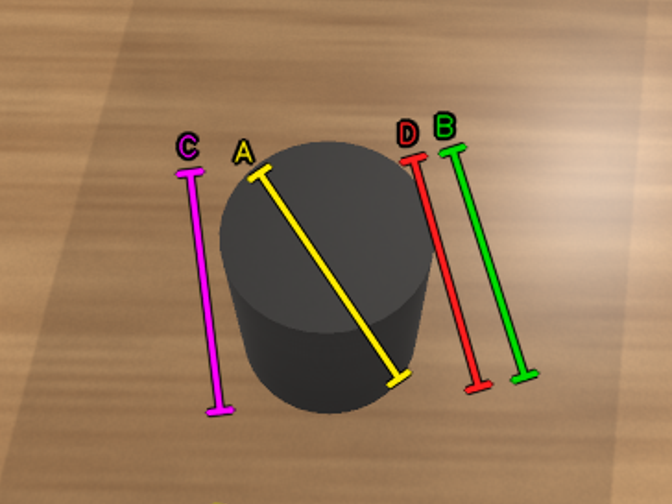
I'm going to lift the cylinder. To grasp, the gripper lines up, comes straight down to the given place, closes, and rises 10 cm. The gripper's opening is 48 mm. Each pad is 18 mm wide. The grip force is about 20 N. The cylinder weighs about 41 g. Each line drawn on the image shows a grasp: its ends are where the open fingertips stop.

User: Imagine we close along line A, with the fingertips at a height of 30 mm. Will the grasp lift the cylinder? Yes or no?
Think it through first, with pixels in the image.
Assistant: Open fingertips: (259, 173) and (398, 378)
Way in: clear.
The fingers overlap it by 13 mm from their tips.
Width at the pads: 35 mm
Once gripped, the pads press on it head-on.
Weight: about 41 g
Center of mass: (328, 285), 1 mm horizontally from the middle of where it's gripped
The pads can hold that.
Answer: Yes
